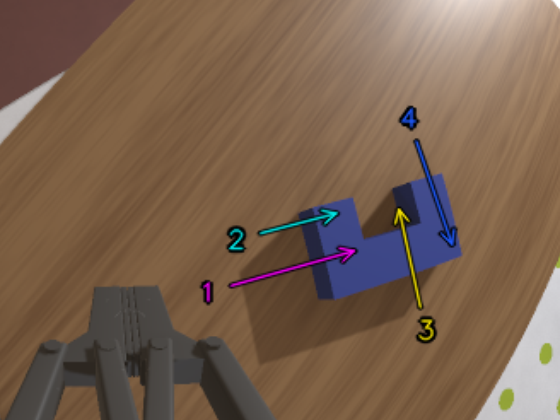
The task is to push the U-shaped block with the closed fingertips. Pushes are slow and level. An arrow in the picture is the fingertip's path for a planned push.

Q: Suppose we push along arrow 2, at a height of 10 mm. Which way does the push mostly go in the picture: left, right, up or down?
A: right

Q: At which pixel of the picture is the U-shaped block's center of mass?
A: (385, 241)

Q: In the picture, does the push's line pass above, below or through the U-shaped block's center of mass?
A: Above it

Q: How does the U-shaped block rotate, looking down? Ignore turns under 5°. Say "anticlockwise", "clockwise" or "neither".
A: clockwise
